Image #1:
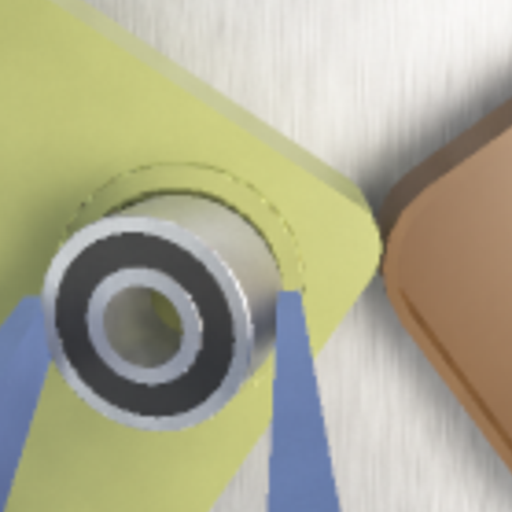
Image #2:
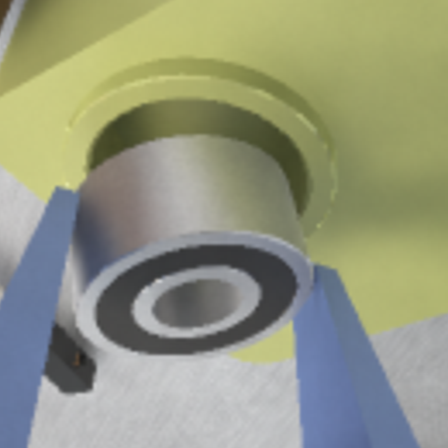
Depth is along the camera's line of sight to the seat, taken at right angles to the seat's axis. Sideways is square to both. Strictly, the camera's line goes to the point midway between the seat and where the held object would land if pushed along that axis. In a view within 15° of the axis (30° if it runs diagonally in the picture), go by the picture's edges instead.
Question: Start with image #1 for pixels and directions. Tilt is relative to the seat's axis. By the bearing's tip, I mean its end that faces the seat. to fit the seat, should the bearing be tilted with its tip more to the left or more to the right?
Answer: left
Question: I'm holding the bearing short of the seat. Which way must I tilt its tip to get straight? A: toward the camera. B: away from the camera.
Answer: B
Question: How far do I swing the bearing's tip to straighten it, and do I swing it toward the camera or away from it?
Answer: 9°, away from the camera
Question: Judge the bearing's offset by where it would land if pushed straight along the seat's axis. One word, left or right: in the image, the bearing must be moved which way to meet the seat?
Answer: left
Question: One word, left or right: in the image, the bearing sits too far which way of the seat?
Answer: right
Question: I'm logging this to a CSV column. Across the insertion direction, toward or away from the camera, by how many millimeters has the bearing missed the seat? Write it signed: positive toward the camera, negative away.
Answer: 1
